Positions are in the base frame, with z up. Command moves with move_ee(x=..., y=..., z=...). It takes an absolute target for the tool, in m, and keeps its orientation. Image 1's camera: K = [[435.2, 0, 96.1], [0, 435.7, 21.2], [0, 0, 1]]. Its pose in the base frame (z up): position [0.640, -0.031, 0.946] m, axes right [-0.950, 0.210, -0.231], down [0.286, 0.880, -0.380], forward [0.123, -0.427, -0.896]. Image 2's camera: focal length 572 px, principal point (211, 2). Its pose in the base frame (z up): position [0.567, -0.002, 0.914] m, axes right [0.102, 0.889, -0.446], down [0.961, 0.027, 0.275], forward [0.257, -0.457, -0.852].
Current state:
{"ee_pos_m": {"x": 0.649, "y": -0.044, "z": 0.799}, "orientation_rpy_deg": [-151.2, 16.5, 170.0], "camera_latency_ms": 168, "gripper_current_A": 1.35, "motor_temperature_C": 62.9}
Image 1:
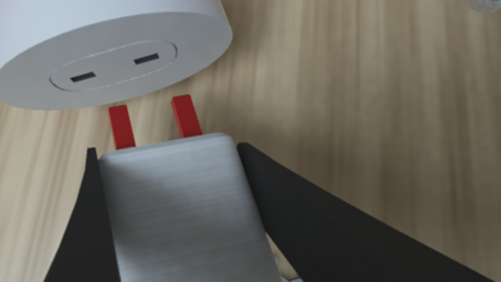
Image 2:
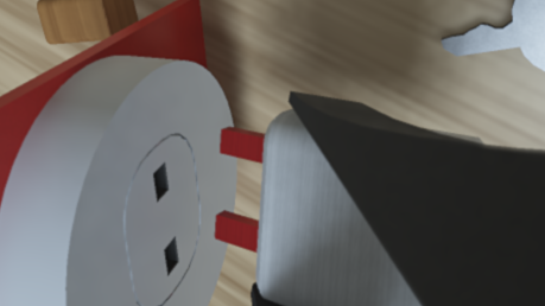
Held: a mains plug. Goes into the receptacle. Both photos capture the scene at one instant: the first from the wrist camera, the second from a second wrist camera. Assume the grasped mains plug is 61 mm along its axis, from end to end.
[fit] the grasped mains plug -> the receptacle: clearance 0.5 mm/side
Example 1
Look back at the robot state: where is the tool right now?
{"x": 0.649, "y": -0.044, "z": 0.799}

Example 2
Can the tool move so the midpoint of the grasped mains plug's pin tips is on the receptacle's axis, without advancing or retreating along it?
move_ee(x=0.656, y=-0.044, z=0.809)
